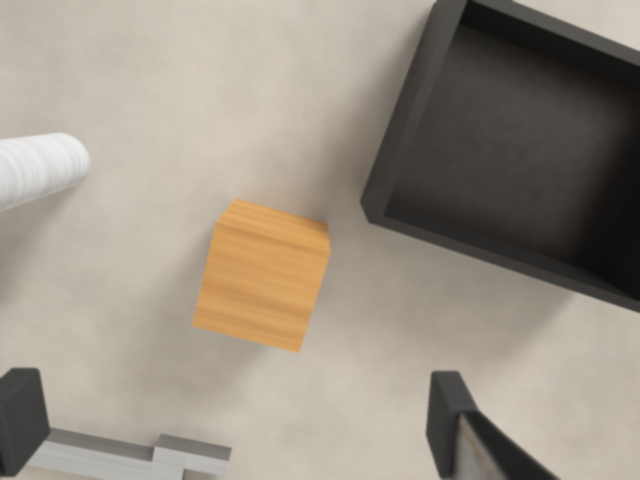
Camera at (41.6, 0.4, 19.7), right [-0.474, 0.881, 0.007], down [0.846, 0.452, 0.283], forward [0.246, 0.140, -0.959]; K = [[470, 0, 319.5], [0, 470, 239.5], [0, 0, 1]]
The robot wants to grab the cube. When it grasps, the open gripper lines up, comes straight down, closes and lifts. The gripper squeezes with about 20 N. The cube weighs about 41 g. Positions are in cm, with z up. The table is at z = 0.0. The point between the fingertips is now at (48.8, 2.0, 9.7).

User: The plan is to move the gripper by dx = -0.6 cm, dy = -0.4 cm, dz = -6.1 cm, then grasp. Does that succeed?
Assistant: Yes

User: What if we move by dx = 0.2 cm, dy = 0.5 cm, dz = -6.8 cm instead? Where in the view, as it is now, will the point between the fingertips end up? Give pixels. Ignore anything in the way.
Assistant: (274, 302)

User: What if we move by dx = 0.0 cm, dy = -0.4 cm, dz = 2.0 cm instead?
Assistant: (202, 454)

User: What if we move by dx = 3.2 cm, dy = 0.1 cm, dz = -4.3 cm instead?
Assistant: (219, 397)

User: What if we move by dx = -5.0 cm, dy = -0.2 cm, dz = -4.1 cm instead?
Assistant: (323, 191)

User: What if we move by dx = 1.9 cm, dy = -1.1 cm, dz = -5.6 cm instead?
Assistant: (213, 338)

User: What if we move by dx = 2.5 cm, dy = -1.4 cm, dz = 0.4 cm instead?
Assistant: (143, 463)
